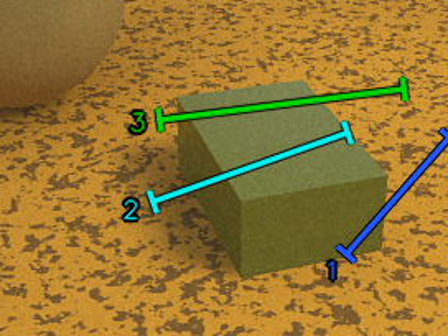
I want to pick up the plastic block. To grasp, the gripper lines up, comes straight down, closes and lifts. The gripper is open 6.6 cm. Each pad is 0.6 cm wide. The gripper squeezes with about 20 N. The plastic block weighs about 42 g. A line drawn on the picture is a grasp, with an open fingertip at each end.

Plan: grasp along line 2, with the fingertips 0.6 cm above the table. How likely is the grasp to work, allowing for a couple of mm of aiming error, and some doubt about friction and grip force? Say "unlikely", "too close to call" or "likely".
likely
